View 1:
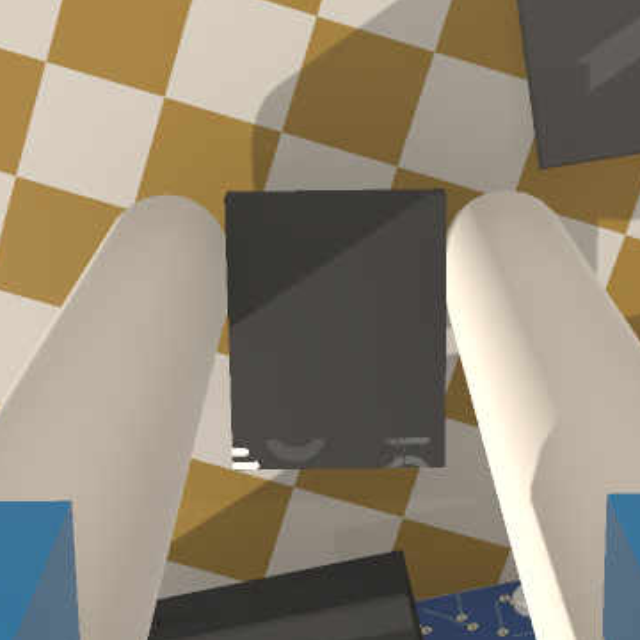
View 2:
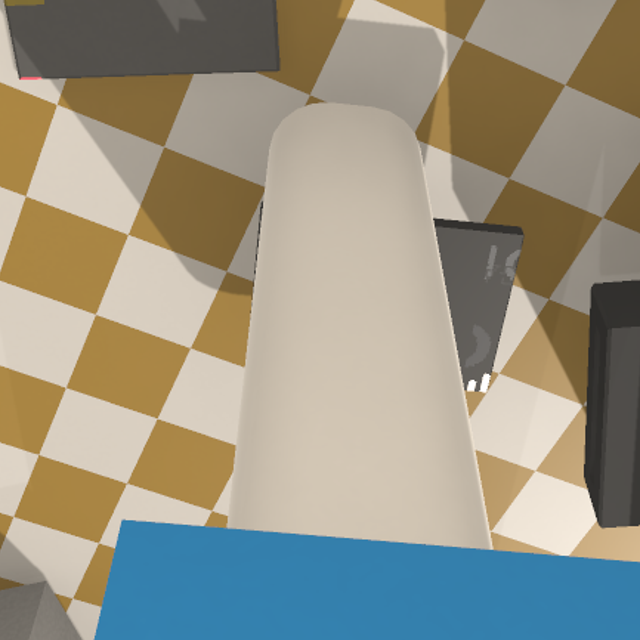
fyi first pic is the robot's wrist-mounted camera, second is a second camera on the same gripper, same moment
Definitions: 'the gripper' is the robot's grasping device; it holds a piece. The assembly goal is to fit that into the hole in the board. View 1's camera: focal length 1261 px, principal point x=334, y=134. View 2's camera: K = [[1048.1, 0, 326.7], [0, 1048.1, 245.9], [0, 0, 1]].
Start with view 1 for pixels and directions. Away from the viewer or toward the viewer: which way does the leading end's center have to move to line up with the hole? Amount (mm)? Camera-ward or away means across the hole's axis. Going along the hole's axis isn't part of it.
toward, 5.7 mm

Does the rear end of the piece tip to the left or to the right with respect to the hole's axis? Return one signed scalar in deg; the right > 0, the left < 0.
12

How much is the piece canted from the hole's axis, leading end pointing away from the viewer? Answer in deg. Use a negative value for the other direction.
2
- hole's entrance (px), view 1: x=264, y=598
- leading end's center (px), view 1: x=338, y=465
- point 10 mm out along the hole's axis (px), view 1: x=243, y=517
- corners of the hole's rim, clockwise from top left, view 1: x=158, y=614, x=372, y=570, x=373, y=583, x=155, y=627
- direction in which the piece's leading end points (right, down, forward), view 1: [0.01, 0.98, 0.20]
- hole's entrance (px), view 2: x=594, y=409
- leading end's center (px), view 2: x=504, y=312
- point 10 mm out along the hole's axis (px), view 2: x=514, y=415
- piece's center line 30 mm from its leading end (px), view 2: x=268, y=290
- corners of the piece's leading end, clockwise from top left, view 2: x=522, y=226, x=525, y=235, x=487, y=392, x=485, y=382
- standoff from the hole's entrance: 10.2 mm
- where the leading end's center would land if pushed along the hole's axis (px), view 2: x=584, y=306
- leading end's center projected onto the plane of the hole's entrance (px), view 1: x=358, y=544
